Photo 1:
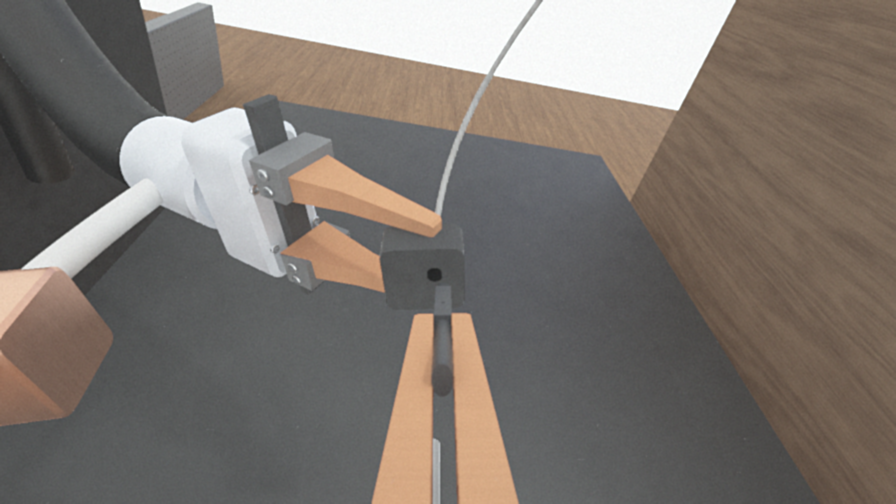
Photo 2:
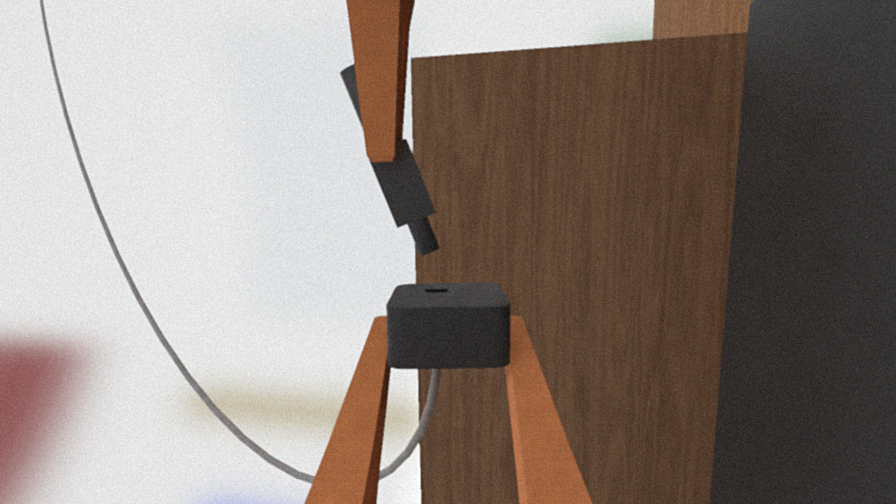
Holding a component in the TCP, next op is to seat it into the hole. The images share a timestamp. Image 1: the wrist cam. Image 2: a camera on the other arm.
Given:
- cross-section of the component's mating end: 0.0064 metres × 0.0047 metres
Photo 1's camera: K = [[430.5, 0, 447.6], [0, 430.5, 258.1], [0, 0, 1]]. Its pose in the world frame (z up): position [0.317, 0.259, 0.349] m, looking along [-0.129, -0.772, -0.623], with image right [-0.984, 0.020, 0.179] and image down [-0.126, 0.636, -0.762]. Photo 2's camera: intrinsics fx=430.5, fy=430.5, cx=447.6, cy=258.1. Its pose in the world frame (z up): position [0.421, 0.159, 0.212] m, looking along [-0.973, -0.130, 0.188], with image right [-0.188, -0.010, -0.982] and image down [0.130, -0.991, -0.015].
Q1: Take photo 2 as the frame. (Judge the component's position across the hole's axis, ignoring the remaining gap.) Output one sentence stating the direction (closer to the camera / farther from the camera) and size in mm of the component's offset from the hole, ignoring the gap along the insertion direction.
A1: The component is 3.5 mm farther from the camera.
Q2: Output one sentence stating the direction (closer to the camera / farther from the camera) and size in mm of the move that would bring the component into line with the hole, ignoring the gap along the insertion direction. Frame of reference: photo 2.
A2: Move it 3.5 mm closer to the camera.
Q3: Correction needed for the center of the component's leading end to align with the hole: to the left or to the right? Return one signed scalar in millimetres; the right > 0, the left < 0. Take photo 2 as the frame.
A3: +2.0
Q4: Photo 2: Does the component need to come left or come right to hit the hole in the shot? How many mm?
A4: Right, 2.0 mm
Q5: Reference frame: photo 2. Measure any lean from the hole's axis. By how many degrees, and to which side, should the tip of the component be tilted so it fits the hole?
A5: 21° to the left
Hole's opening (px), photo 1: (434, 275)
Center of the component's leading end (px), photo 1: (443, 290)
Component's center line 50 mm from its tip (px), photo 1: (442, 365)
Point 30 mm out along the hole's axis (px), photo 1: (434, 334)
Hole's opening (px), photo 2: (437, 290)
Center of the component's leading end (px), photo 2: (430, 252)
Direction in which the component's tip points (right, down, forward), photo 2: [0.37, 0.92, 0.13]
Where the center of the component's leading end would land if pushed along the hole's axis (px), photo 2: (430, 288)
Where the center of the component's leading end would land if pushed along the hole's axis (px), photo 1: (443, 270)
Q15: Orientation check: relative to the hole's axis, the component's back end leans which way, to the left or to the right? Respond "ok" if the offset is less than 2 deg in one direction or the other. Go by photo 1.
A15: ok
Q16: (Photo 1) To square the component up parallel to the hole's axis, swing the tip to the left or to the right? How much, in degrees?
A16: Left, 1 deg
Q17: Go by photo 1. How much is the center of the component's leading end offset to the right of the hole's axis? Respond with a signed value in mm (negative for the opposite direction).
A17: +3.4
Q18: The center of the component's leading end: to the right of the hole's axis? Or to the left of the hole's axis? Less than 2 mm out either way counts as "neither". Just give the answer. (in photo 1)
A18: Right
